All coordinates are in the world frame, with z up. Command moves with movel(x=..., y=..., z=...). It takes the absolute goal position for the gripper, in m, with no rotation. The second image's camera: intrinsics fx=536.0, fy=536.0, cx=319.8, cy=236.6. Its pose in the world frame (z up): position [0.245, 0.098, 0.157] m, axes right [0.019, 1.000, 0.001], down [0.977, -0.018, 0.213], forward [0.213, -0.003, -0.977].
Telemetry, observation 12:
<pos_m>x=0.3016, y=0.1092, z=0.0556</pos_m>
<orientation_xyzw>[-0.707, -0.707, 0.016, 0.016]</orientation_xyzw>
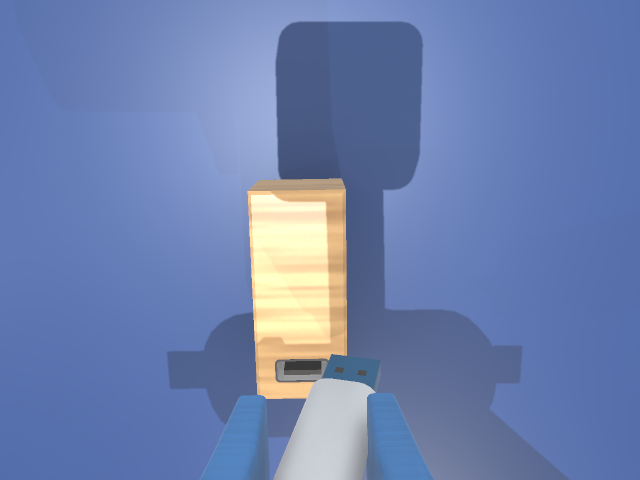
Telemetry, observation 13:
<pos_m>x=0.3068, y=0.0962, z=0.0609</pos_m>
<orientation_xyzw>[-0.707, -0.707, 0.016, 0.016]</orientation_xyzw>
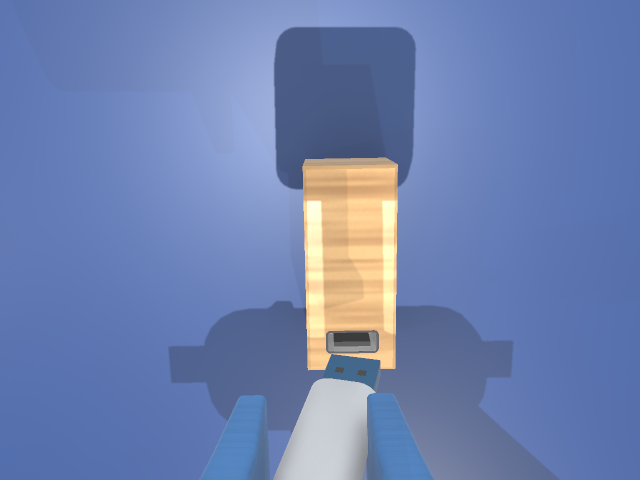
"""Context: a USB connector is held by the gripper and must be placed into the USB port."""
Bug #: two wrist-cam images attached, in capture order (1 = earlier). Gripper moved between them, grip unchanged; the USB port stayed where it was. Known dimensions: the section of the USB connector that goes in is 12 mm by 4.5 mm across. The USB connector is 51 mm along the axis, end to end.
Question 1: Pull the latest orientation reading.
[-0.707, -0.707, 0.016, 0.016]
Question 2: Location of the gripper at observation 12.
x=0.3016, y=0.1092, z=0.0556
